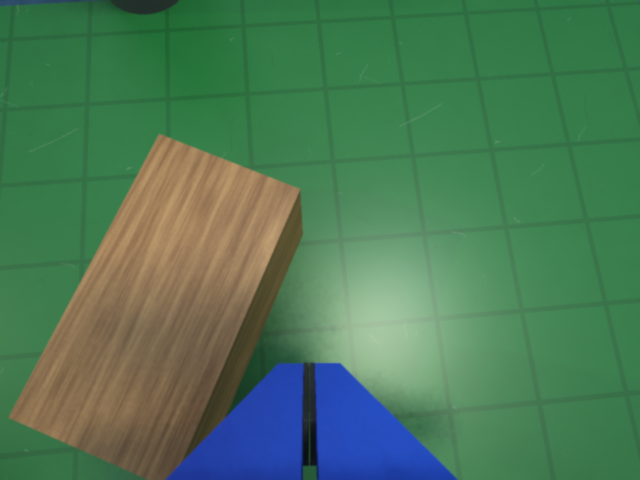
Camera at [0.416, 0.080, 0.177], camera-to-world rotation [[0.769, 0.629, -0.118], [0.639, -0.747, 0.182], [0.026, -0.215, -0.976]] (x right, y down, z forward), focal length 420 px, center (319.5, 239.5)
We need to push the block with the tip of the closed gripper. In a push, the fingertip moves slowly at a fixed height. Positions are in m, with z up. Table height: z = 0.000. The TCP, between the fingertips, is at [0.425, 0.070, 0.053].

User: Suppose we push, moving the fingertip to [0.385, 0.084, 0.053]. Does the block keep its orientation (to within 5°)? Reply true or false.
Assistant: false

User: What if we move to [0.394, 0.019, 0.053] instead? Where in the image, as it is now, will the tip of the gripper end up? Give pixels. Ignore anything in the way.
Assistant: [99, 460]
